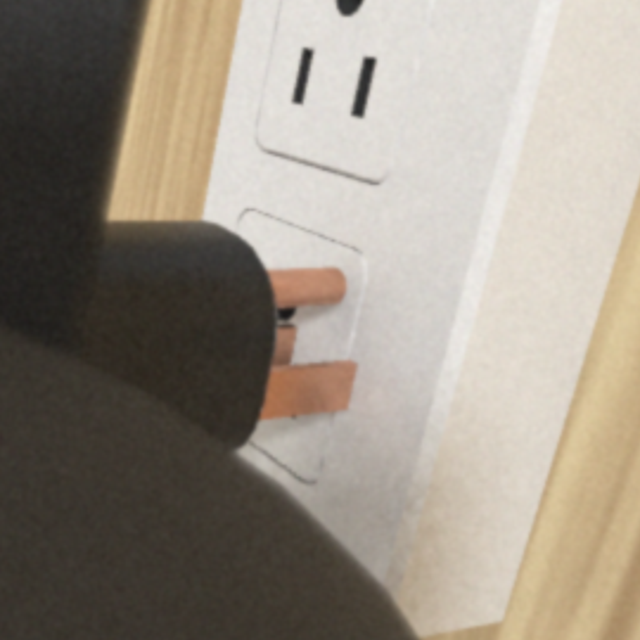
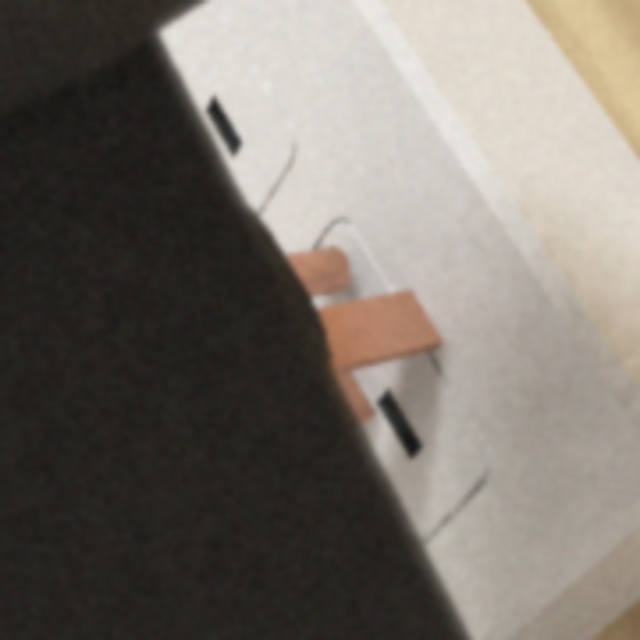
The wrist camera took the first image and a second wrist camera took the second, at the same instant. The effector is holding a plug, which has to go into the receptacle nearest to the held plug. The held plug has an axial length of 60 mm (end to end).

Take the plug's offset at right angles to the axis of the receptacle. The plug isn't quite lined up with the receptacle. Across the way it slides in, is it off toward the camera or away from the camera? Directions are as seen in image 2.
toward
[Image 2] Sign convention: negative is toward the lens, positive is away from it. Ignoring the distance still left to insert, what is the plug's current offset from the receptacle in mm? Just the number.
-6.5
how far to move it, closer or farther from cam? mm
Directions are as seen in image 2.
farther, 6.5 mm
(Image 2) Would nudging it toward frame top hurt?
Yes
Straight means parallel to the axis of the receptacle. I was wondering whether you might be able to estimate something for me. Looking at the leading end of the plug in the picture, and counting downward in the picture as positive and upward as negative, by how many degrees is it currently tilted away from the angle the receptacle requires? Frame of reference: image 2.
-3°
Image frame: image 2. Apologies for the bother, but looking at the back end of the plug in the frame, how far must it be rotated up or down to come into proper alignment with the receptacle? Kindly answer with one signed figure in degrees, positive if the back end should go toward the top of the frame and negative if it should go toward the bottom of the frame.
+3°
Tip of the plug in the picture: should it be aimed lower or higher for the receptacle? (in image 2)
lower
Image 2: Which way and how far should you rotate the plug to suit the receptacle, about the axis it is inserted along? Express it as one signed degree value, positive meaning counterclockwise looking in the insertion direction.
+3°
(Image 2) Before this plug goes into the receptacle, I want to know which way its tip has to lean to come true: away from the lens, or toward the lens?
Toward the lens
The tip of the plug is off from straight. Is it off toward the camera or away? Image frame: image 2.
away
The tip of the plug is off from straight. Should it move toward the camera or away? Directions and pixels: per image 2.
toward
